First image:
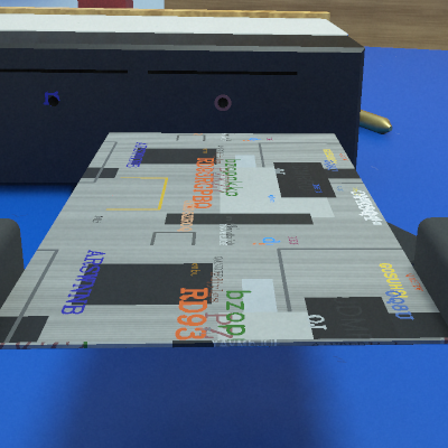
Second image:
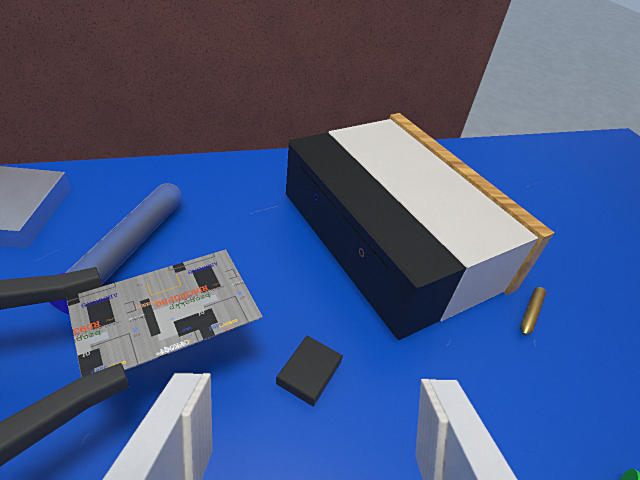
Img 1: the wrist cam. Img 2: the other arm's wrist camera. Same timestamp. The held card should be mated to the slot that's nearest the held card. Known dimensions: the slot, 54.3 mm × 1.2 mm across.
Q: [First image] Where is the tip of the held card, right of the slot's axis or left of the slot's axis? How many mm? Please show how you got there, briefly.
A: Tip at (223, 134), slot at (223, 72)
Gap along the axis ≈ 82.8 mm
Pushed straight in, it lands at (223, 72)
Its miss has a component of 0.0 px right
Scale that way ≈ 2.76 px/mm
Offset = 0.0 / 2.76 = 0.0 mm
Final answer: 0.0 mm
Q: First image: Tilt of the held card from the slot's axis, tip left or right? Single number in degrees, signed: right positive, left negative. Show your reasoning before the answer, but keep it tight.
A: Tip at (223, 134)
50 mm back along its center line: (222, 218)
If it were straight, that would be at (222, 216)
The difference has a component of 0.5 px left
At about 6.0 px/mm, that's 0.5 / 6.0 = 0.1 mm
Its rear end leans asin(0.1 / 50) = 0° that way
Final answer: 0
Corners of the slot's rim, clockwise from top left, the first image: (150, 70), (294, 71), (294, 75), (150, 73)
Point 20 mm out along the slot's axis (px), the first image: (223, 83)
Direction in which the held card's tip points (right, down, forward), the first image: [-0.05, -0.33, 0.94]
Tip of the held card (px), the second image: (243, 281)
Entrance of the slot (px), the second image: (364, 240)
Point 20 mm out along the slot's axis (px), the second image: (338, 249)
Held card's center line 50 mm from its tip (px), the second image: (151, 312)
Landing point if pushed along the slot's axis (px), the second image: (364, 240)
